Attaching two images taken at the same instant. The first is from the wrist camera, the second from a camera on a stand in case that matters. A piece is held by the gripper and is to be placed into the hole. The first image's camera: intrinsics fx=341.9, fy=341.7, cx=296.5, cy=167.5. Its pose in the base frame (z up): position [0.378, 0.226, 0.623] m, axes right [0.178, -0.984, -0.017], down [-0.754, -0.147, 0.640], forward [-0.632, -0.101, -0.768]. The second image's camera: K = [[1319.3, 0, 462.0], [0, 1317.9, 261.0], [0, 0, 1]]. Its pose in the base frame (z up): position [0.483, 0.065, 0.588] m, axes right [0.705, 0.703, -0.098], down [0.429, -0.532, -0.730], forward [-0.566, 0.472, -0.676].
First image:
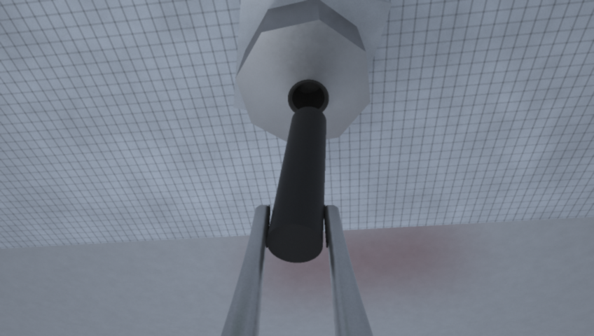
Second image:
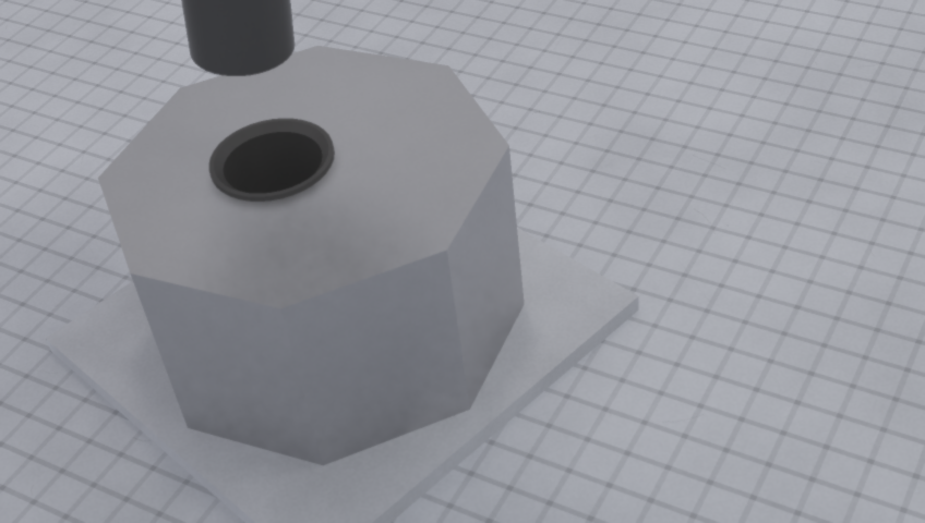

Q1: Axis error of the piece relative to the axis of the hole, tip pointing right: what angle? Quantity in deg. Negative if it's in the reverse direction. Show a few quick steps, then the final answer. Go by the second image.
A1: Tip at (242, 47)
10 mm back along its center line: (237, 9)
If it were straight, that would be at (233, 9)
The difference has a component of 4.4 px right
At about 4.48 px/mm, that's 4.4 / 4.48 = 1.0 mm
Its back end leans asin(1.0 / 10) = 6° that way, so its tip points left
Answer: -6

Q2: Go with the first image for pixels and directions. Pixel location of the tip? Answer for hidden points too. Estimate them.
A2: (308, 122)

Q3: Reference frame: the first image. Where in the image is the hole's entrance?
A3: (308, 99)

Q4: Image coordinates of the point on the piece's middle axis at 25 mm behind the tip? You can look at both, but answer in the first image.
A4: (306, 141)

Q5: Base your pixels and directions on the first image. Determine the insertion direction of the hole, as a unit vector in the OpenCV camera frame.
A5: [0.02, -0.64, 0.77]

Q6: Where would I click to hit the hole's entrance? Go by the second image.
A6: (271, 156)

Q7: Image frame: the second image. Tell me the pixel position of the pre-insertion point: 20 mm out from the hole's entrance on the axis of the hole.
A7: (254, 89)

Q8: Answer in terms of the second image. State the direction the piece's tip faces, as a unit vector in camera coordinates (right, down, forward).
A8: [0.00, 0.74, 0.67]

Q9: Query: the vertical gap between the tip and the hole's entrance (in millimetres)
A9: 32.0

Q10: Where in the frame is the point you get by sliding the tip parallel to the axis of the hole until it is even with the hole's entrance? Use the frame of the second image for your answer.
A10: (269, 156)

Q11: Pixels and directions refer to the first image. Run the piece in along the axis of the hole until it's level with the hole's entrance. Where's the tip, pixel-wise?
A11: (308, 99)

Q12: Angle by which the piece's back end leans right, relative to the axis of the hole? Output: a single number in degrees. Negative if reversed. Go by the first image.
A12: -4
